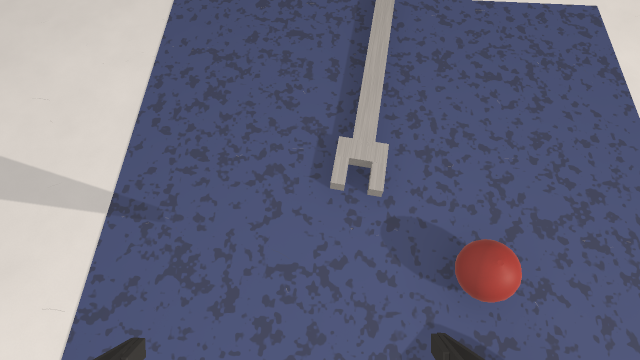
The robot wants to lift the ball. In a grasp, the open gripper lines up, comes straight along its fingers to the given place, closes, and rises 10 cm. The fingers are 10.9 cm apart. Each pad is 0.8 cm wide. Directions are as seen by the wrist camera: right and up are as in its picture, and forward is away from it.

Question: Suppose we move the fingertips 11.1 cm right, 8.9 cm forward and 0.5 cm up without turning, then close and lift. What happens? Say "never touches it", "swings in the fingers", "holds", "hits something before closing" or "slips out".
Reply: holds

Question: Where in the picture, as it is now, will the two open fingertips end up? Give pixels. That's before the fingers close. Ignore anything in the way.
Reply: [393, 276] and [569, 273]

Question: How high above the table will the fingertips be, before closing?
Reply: 2.3 cm
